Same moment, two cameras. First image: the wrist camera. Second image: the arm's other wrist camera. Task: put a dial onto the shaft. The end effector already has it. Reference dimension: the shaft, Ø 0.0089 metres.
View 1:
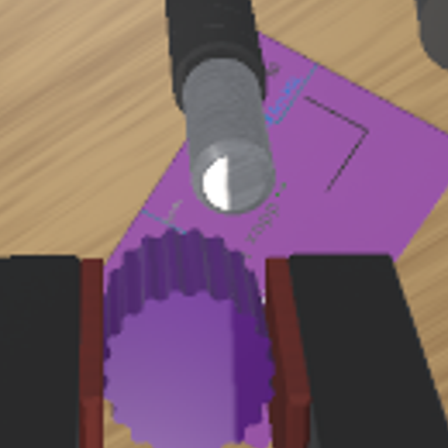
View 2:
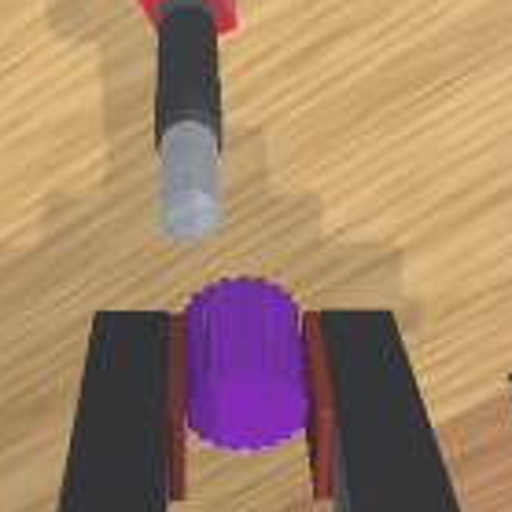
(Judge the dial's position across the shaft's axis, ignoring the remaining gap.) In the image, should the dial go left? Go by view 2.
Yes
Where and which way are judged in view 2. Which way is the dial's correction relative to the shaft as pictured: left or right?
Left
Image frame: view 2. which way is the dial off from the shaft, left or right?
right
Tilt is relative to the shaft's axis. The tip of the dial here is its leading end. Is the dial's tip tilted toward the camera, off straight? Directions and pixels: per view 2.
Yes.
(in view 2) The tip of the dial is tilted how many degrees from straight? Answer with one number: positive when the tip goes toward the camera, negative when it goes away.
+10°
